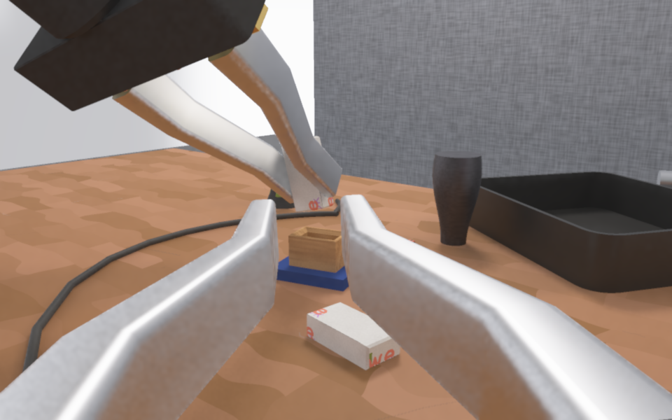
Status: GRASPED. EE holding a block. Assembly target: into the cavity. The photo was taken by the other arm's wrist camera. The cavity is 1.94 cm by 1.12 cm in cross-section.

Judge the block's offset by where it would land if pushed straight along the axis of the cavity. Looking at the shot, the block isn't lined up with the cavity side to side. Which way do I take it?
Right

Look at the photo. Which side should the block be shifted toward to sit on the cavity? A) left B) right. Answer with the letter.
B

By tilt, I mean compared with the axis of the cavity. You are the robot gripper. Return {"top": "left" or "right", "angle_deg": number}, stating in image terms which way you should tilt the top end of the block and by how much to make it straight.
{"top": "right", "angle_deg": 12}

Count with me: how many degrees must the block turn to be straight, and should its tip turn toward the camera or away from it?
10 degrees, away from the camera.

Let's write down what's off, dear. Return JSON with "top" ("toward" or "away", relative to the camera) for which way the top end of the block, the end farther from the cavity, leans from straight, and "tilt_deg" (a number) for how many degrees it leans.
{"top": "away", "tilt_deg": 10}
